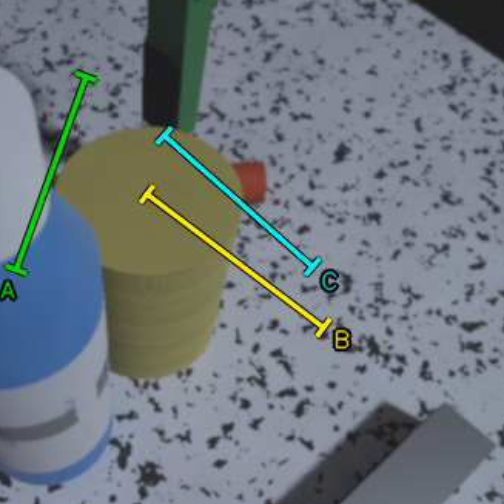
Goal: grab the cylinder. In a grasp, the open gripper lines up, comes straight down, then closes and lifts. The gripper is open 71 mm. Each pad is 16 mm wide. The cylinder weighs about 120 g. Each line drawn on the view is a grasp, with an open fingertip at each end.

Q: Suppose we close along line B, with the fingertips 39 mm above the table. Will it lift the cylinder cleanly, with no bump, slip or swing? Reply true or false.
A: false
